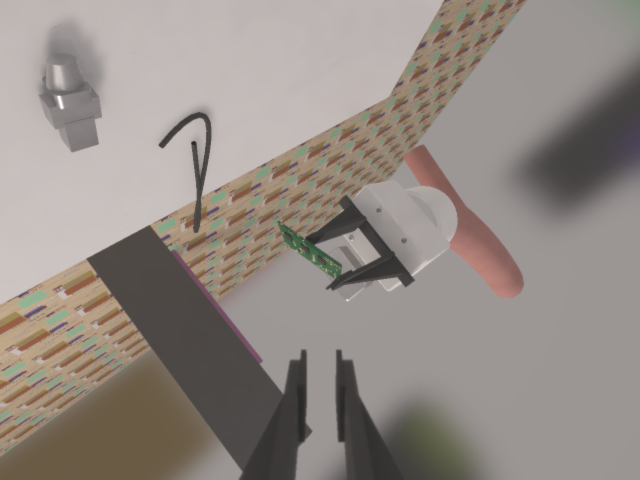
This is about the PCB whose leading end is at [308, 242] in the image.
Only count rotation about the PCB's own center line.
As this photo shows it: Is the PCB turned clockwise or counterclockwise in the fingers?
Counterclockwise
